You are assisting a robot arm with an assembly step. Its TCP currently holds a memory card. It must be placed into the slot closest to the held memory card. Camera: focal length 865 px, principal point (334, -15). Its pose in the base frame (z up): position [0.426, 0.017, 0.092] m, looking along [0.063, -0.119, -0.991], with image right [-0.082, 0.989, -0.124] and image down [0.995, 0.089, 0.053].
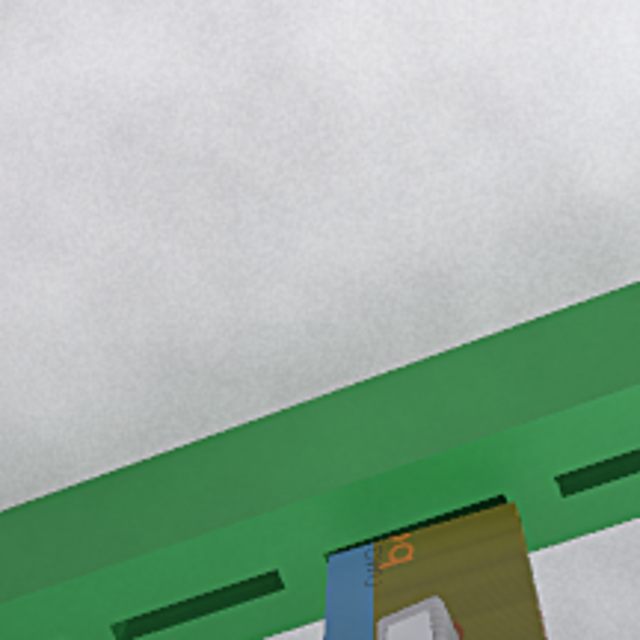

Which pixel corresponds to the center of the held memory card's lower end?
(423, 535)
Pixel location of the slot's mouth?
(416, 534)
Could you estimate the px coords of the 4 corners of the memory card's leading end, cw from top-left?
(328, 555), (514, 500), (519, 515), (334, 569)
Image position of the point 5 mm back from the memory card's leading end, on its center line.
(426, 568)
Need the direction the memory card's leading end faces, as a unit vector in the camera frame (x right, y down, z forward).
[0.04, -0.15, 0.99]
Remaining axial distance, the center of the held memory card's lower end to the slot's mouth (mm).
3 mm
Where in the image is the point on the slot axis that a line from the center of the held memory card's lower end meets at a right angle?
(415, 550)
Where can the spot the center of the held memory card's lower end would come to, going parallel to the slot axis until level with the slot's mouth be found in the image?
(423, 519)
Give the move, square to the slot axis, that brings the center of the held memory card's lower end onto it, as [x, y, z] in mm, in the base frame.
[2.1, -0.7, 0.0]
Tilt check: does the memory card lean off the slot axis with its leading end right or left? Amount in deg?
Left, 4.9°
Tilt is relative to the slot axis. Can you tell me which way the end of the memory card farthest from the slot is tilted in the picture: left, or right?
Right
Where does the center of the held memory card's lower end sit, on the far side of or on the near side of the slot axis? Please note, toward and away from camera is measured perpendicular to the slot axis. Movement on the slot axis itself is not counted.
Near side
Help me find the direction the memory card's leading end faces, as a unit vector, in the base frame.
[-0.09, -0.09, -0.99]
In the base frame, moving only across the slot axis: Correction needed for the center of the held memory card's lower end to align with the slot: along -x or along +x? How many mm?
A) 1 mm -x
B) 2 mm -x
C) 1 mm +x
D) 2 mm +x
D
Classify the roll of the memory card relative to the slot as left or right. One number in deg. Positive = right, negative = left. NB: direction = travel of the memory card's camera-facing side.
3.7
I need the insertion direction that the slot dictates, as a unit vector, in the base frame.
[0.00, 0.00, -1.00]
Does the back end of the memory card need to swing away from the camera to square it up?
No
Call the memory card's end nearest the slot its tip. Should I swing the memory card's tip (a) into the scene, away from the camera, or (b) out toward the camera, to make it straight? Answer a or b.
a
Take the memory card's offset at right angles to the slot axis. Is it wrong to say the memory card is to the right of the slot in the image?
No
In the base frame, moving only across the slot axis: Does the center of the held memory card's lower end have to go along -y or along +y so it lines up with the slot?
-y
